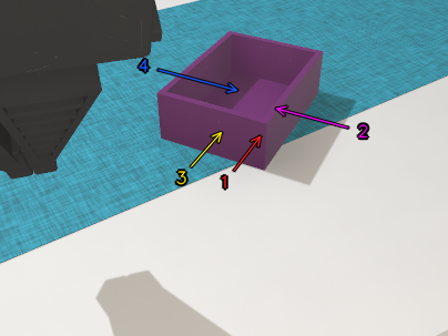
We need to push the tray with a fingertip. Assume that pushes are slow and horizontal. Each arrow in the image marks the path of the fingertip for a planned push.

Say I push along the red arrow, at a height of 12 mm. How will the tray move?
It slides, and turns counterclockwise by about 15° (seen from above).
